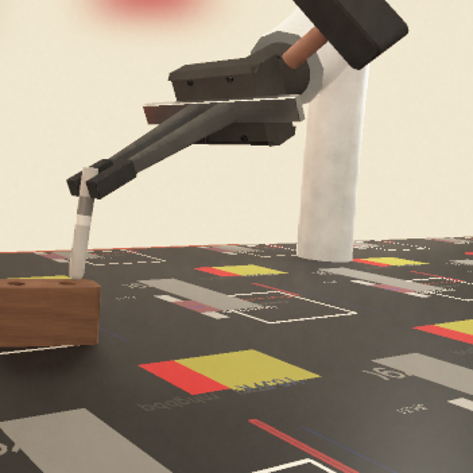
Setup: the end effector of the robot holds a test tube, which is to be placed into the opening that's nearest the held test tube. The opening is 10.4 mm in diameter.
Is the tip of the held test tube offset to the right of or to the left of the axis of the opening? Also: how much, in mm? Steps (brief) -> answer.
Leading end at (75, 280), opening at (67, 283)
Gap along the axis ≈ 0.5 mm
Pushed straight in, it lands at (75, 280)
Its miss has a component of 7.3 px to the right
Scale that way ≈ 1.69 px/mm
Offset = 7.3 / 1.69 = 4.3 mm
Final answer: right, 4.3 mm

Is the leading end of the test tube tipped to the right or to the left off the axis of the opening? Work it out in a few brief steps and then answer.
Leading end at (75, 280)
50 mm back along its center line: (86, 197)
If it were straight, that would be at (78, 196)
The difference has a component of 7.8 px to the right
At about 1.69 px/mm, that's 7.8 / 1.69 = 4.6 mm
Its tail end leans asin(4.6 / 50) = 5° that way, so its leading end points to the left
Final answer: left

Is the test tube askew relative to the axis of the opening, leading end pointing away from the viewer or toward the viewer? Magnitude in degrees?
away, 1 degree
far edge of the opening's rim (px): (67, 281)
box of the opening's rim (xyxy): [58, 281, 76, 285]
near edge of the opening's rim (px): (67, 285)
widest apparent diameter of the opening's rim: 18 px
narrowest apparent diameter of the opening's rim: 4 px
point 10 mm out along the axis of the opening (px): (68, 266)
